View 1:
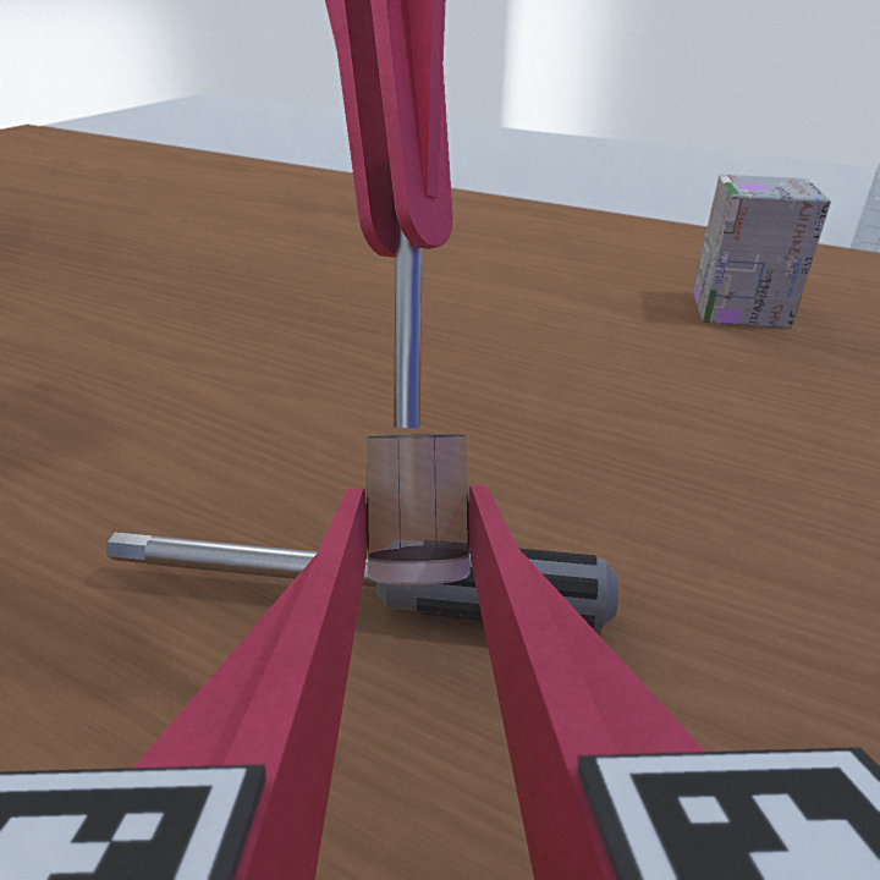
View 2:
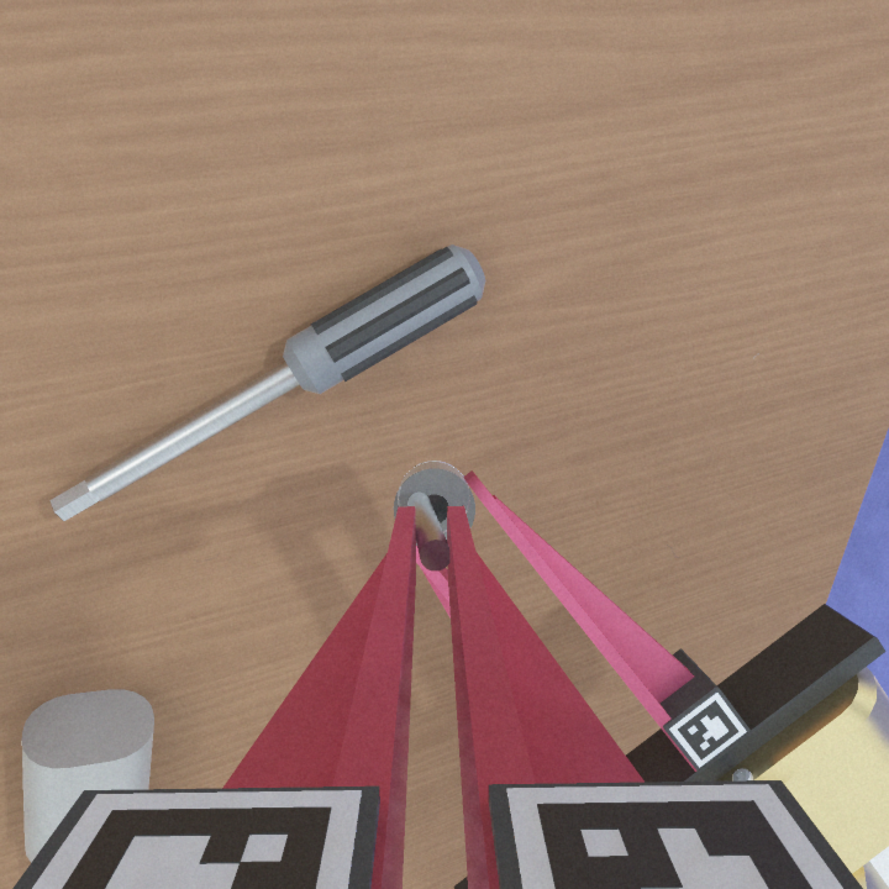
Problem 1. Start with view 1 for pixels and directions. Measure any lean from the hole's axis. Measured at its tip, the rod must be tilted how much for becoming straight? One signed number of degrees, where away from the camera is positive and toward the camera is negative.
-4.0°
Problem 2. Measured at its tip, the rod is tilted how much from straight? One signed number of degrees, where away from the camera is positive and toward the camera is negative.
+4.0°
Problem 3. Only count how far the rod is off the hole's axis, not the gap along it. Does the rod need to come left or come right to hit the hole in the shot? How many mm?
Right, 1.6 mm
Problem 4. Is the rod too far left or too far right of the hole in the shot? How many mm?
Left, 1.6 mm
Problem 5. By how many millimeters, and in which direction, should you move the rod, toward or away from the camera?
3.3 mm toward the camera
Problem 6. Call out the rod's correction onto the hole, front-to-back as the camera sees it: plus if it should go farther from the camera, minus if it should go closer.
-3.3 mm
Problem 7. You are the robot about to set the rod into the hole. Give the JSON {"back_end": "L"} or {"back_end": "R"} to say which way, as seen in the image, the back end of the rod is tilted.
{"back_end": "R"}
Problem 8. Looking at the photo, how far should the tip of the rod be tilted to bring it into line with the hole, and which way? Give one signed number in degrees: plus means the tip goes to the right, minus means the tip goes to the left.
1.8°
